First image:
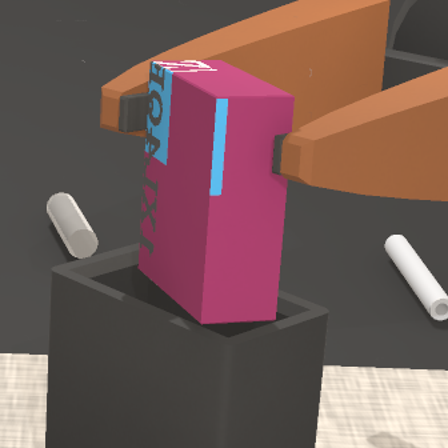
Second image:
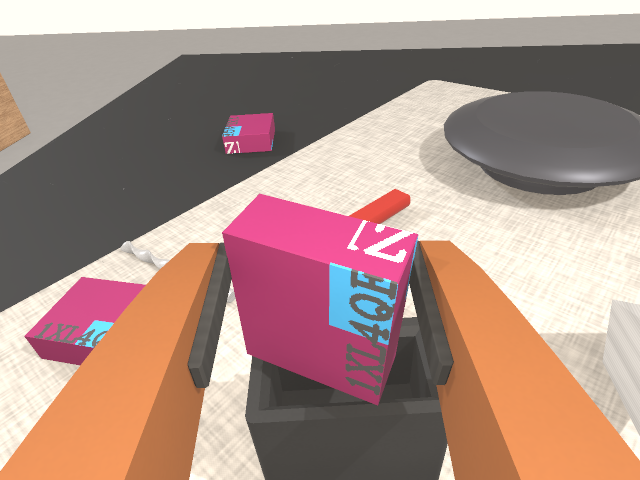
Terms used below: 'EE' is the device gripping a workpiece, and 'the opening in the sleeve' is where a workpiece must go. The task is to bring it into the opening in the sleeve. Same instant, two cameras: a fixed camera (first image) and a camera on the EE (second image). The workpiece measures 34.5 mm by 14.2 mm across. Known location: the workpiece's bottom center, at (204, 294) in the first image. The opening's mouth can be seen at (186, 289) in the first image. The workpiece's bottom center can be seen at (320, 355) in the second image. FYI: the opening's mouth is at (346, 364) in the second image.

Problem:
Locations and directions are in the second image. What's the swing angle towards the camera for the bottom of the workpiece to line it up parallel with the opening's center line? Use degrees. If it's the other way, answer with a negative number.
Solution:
3.1
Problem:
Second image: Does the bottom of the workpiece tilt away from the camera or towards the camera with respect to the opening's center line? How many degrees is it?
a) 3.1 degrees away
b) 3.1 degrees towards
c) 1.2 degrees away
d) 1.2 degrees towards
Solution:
a
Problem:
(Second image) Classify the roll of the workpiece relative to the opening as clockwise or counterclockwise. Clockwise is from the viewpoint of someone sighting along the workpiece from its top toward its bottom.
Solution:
clockwise
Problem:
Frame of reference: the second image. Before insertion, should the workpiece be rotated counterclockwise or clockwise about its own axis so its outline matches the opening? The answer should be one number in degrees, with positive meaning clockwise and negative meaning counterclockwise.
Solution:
-25.5
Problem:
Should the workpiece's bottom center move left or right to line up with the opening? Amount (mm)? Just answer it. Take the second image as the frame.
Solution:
6 mm right
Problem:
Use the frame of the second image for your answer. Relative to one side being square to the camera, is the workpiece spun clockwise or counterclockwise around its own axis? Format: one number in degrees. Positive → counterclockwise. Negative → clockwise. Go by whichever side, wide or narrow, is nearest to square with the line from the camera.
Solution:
-24.1
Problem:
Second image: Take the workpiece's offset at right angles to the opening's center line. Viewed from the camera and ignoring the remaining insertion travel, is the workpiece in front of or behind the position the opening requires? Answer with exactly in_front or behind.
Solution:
behind
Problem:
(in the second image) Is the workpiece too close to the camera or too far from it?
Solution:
Too far
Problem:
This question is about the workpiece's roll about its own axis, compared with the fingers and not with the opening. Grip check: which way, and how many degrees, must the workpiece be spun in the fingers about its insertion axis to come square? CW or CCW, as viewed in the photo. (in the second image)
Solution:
CCW 24.2°
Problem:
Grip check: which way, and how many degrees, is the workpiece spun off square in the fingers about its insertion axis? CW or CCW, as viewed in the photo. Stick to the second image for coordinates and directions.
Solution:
CW 24.2°
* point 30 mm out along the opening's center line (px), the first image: (197, 135)
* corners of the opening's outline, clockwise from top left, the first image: (83, 270), (150, 251), (295, 309), (227, 331)
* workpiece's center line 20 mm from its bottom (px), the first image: (211, 189)
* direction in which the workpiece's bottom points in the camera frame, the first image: [-0.04, 0.94, 0.34]
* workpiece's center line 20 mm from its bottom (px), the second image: (320, 303)
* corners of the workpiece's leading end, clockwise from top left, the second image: (273, 314), (395, 356), (377, 406), (247, 354)
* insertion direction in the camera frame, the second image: [0.06, 0.79, 0.61]
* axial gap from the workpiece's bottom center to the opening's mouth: 1 mm
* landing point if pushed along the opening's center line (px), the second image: (321, 359)
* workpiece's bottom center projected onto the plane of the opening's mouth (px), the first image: (203, 301)
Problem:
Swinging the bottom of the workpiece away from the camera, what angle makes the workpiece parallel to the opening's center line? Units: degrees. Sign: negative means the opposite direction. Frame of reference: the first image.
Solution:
4.3
